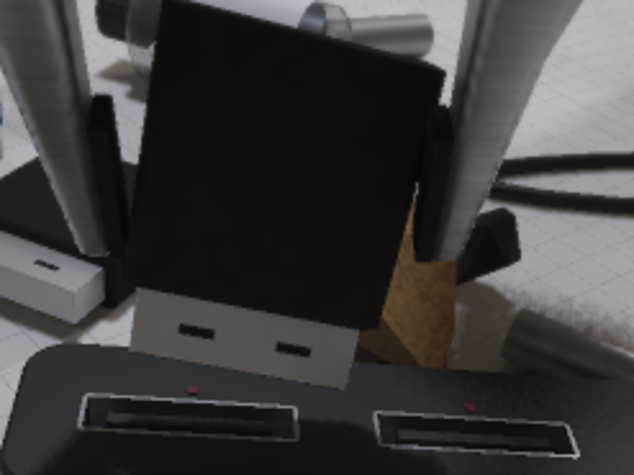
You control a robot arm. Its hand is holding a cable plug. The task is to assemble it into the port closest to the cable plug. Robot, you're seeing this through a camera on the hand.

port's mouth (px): [191, 417]
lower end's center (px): [238, 362]
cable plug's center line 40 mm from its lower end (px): [299, 69]
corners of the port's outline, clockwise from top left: [87, 396], [293, 408], [294, 439], [81, 427]
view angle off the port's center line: 49.5 deg
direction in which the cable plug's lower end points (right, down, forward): [-0.24, 0.86, 0.45]
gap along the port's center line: 10.6 mm
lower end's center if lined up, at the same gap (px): [193, 360]
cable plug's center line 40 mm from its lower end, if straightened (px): [262, 84]
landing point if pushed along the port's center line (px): [233, 418]

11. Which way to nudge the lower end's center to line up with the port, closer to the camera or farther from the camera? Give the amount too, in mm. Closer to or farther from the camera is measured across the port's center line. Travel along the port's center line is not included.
closer, 0.4 mm

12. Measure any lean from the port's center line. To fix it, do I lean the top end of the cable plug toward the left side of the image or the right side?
Left side

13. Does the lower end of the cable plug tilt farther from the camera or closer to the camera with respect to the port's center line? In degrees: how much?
closer, 14.7 deg

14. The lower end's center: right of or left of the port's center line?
right

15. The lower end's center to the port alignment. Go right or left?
left

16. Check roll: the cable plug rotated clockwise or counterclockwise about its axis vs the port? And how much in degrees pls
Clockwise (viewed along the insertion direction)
clockwise, 0.8 deg

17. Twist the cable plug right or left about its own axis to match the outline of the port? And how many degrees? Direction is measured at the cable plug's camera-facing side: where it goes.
right, 0.8 deg
